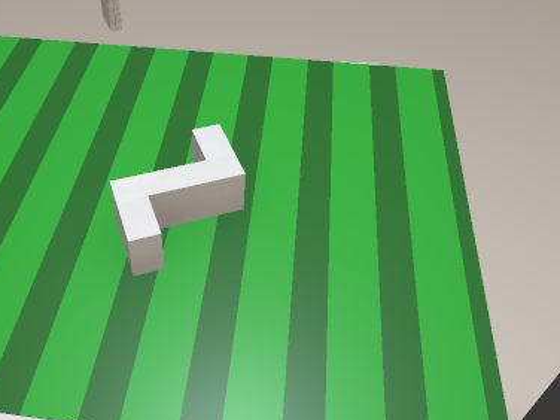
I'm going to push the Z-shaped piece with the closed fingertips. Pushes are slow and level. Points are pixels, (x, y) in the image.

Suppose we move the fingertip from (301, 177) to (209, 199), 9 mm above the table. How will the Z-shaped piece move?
It slides along with almost no turn.

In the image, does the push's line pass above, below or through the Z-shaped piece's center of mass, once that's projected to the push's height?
Through it

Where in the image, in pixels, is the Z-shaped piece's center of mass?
(178, 195)

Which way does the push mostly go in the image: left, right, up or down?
left
